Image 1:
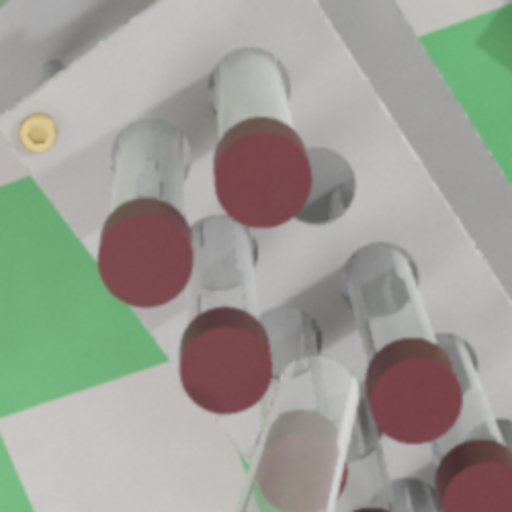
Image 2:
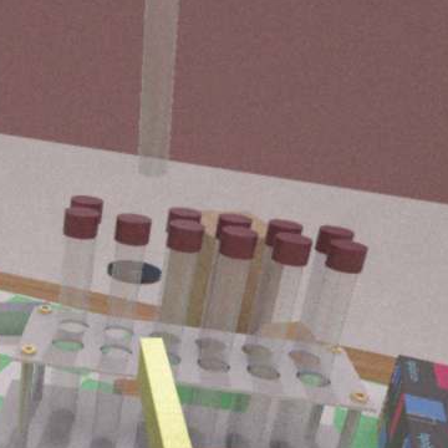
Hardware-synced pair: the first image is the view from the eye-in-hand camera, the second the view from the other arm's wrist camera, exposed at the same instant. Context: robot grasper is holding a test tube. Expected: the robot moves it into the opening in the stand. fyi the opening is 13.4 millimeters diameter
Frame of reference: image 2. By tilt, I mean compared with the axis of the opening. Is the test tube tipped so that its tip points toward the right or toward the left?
Its tip points toward the right.
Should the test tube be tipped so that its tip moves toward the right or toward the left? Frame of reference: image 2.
Its tip should move toward the left.
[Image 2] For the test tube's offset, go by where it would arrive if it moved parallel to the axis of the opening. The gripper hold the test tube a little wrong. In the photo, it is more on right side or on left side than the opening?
Right side
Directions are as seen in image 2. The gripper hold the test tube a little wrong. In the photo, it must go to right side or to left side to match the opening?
Left side
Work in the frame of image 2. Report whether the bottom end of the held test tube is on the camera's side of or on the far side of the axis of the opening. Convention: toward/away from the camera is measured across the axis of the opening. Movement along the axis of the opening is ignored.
camera's side
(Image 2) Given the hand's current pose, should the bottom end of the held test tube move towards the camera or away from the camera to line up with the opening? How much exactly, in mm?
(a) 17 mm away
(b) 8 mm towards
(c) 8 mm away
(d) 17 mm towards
c
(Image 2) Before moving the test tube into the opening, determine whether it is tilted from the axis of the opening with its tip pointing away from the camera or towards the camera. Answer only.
away
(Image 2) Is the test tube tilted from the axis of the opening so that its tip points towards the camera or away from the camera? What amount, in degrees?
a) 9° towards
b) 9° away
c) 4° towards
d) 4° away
b
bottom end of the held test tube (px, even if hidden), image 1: (318, 390)
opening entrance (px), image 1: (316, 187)
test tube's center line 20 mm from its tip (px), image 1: (301, 451)
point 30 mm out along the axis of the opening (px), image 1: (328, 240)
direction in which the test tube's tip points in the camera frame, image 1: [0.16, -0.47, 0.87]
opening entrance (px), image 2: (118, 331)
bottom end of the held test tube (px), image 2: (152, 172)
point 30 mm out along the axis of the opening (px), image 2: (127, 266)
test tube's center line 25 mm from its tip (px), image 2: (156, 106)
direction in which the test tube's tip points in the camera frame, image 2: [0.01, 0.85, 0.53]
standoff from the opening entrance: 71 mm
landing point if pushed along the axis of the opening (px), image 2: (128, 341)
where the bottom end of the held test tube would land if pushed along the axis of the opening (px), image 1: (290, 235)
